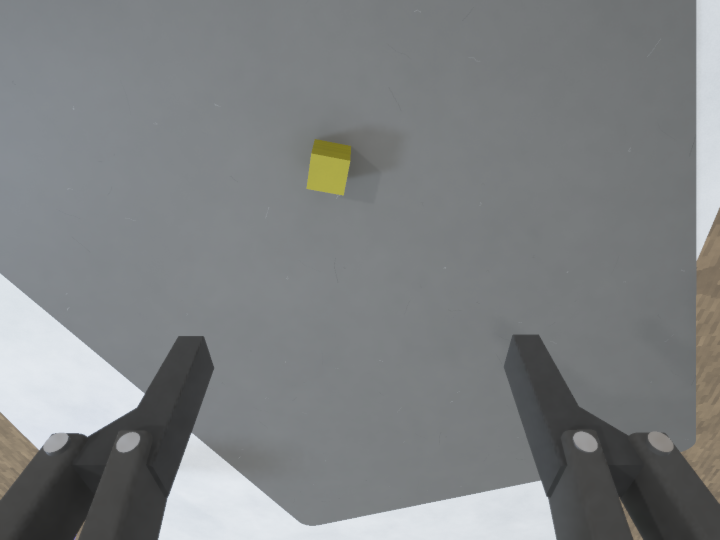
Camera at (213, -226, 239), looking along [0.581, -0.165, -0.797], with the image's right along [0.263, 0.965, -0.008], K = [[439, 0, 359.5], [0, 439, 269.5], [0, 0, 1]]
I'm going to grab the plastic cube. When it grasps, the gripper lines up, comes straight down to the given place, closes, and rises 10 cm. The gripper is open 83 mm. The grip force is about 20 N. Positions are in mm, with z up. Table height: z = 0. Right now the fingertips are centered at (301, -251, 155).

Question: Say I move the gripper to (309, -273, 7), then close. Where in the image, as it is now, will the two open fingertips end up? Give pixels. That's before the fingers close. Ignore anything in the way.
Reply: (254, 172) and (400, 170)

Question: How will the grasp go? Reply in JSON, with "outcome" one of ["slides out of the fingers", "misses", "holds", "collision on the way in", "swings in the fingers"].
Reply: {"outcome": "holds"}

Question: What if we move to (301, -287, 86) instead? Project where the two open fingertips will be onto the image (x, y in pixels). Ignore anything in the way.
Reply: (179, 242) and (377, 240)

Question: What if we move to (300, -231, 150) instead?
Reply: (278, 324) and (576, 323)

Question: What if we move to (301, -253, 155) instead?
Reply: (203, 354) and (501, 352)

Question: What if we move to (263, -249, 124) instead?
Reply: (186, 179) and (477, 176)

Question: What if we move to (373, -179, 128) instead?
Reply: (479, 388) and (690, 388)

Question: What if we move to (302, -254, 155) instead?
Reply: (202, 356) and (498, 355)
